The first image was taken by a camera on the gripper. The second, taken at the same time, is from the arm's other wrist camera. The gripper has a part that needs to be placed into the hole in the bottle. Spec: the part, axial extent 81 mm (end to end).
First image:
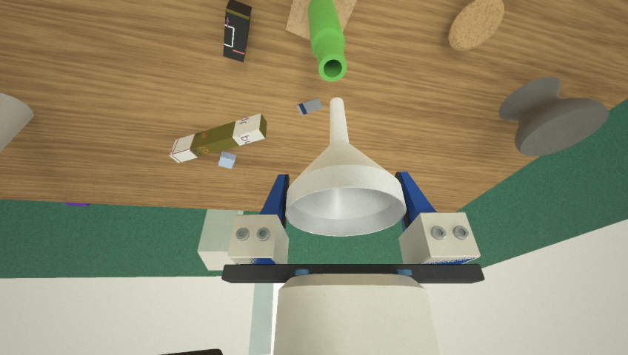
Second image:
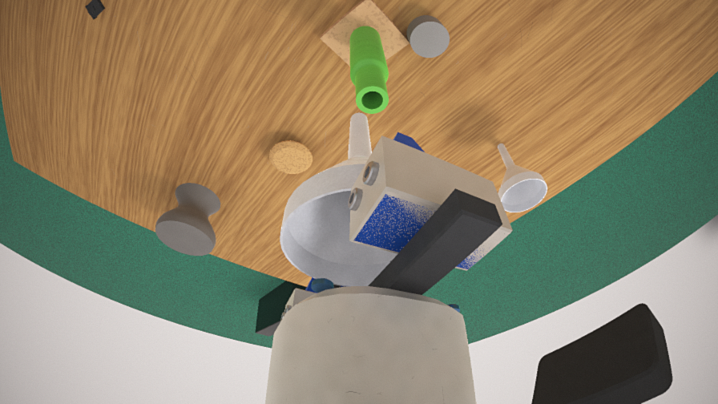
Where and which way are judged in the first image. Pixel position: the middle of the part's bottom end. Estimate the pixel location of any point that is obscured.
(336, 103)
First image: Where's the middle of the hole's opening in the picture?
(332, 68)
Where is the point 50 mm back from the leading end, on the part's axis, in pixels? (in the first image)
(340, 164)
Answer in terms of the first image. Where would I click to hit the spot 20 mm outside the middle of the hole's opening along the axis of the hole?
(336, 85)
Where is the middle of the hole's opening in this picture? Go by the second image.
(372, 100)
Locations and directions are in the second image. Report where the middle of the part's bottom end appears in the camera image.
(359, 120)
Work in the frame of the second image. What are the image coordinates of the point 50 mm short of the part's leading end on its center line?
(360, 185)
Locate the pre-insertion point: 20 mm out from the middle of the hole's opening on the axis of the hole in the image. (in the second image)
(374, 119)
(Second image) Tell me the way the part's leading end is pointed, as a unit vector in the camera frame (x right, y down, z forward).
[-0.02, -0.72, 0.70]
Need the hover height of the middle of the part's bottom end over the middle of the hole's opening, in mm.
25 mm
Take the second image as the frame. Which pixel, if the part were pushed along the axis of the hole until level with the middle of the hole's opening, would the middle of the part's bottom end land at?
(357, 95)
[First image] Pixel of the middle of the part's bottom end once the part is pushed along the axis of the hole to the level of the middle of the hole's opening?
(332, 81)
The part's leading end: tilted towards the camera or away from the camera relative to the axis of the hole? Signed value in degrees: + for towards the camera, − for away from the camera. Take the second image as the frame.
-5
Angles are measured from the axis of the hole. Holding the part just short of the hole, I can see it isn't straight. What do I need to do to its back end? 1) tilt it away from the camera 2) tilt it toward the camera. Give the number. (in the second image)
1
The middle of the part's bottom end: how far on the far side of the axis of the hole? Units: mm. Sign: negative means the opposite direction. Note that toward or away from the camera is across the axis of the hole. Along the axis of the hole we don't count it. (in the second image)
-4
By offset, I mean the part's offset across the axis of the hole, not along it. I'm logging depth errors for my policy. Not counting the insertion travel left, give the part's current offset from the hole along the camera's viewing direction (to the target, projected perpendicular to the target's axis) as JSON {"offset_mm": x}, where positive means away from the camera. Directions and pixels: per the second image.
{"offset_mm": -4}
